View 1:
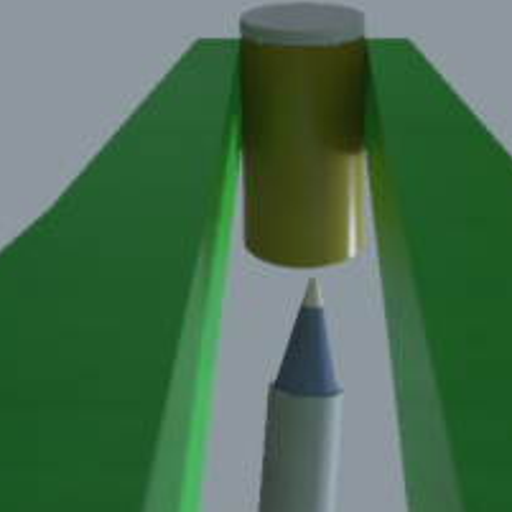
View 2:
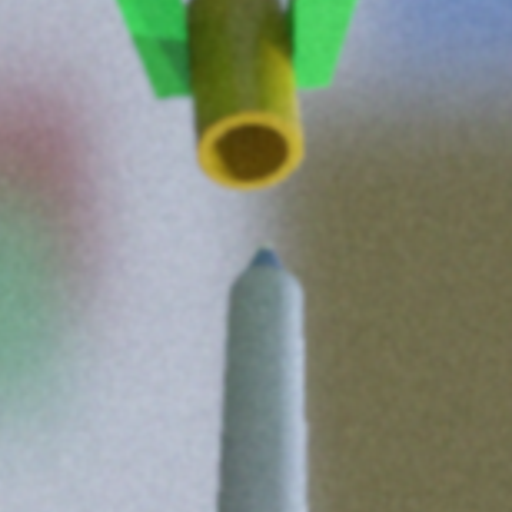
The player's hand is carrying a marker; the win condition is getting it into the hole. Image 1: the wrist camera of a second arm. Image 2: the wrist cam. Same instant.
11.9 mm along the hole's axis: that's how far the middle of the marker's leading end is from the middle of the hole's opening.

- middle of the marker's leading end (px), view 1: (314, 277)
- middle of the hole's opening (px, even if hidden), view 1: (303, 241)
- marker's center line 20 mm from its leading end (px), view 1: (304, 397)
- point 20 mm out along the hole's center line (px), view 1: (304, 353)
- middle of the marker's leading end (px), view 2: (265, 243)
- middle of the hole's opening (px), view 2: (249, 153)
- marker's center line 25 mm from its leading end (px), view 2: (263, 318)
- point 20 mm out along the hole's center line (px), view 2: (258, 238)
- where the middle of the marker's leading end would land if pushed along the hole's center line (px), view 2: (259, 194)
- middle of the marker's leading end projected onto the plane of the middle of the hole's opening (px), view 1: (313, 213)
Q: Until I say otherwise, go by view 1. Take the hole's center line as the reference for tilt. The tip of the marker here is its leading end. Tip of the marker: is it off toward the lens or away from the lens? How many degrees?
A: Away from the lens, 19°
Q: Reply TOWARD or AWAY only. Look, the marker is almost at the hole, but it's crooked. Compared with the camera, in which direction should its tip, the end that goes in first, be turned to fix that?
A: TOWARD
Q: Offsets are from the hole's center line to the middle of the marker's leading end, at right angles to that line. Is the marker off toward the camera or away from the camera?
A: away from the camera
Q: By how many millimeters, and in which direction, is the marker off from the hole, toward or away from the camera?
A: 11 mm away from the camera
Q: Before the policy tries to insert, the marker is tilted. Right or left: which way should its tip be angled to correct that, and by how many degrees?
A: Left, 5 degrees
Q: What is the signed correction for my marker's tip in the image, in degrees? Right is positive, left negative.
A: -5°
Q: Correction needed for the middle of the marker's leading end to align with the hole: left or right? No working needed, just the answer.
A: left
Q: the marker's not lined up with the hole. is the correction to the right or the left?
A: to the left
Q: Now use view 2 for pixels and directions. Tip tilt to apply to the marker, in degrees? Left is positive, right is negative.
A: +4°
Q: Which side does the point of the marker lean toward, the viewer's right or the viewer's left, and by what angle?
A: The viewer's right, 4°
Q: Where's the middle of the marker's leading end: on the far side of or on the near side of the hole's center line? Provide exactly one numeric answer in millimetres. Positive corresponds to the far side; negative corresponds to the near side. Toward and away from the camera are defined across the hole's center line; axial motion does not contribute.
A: 11
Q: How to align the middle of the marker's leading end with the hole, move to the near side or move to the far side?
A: near side
